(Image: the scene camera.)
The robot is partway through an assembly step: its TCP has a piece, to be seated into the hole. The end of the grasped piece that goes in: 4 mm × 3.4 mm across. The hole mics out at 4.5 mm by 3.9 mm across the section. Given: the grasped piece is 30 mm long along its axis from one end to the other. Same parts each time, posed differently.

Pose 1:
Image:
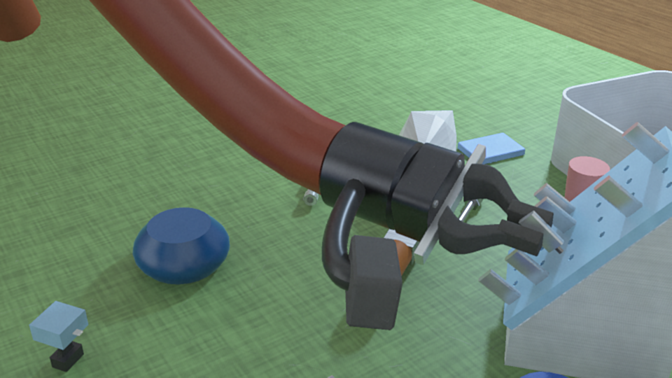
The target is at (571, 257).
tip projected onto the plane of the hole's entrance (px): (572, 260)

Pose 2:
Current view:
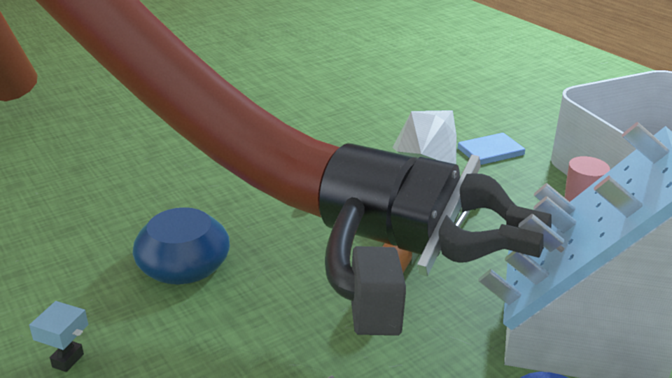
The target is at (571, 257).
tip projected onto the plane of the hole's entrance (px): (570, 256)

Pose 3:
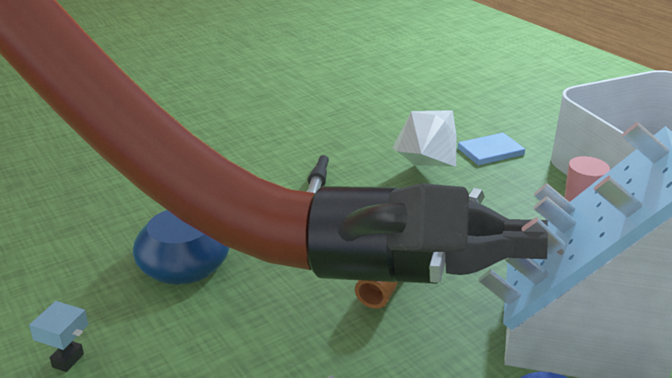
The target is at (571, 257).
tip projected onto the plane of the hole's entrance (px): (568, 258)

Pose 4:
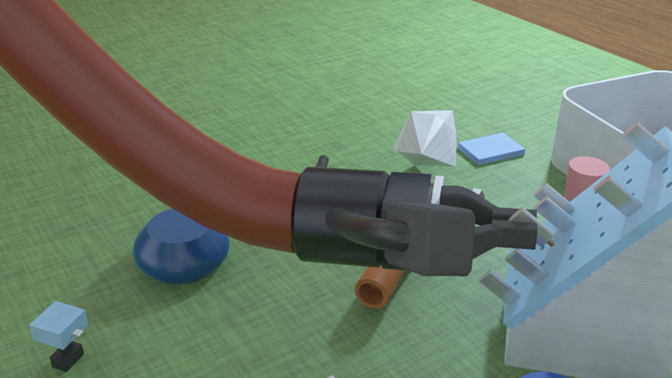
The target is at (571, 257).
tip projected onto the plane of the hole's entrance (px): (572, 260)

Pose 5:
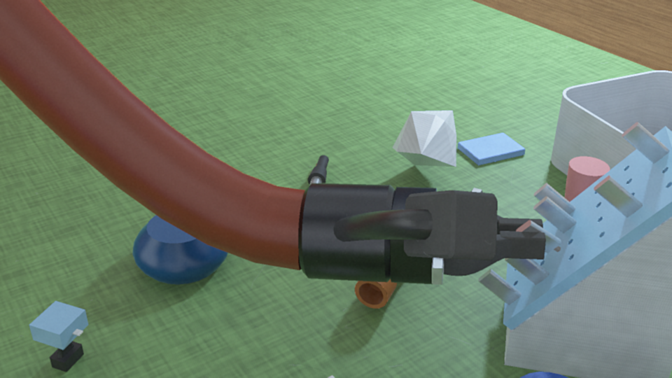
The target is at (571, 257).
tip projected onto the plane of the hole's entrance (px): (569, 258)

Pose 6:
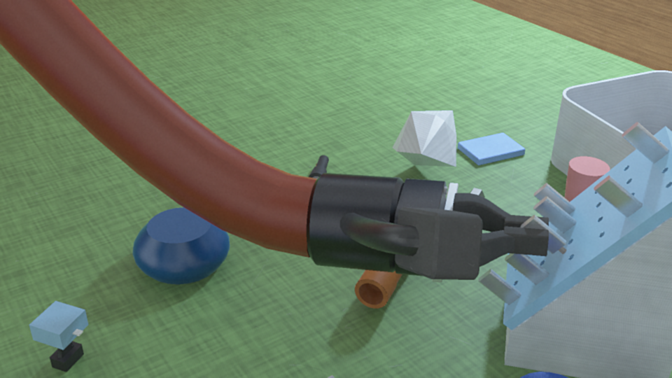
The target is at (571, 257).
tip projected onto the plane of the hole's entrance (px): (571, 257)

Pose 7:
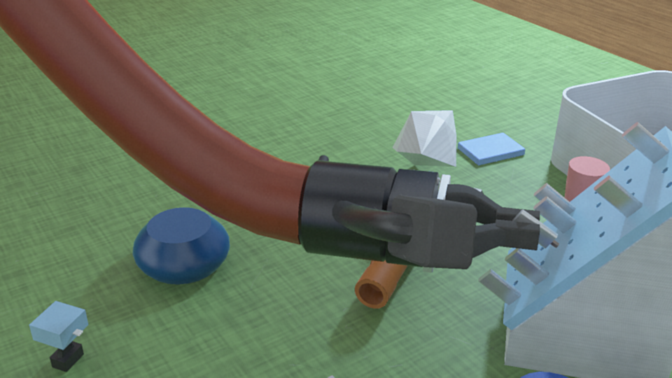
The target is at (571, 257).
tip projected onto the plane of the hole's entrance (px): (571, 257)

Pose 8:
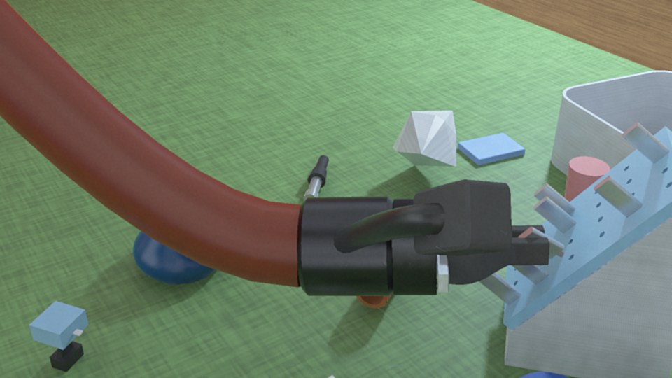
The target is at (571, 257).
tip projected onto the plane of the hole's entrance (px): (572, 263)
